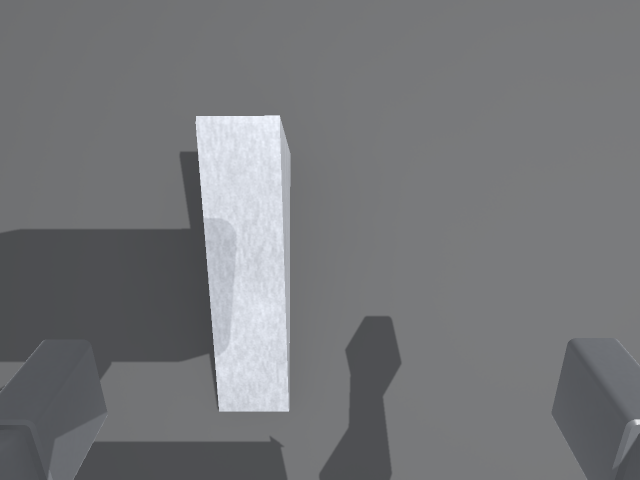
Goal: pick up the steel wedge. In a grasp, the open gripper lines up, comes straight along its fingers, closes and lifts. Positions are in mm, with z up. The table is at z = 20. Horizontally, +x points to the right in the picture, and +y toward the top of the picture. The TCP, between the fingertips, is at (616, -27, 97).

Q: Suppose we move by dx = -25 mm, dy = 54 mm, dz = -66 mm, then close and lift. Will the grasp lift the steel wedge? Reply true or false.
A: true
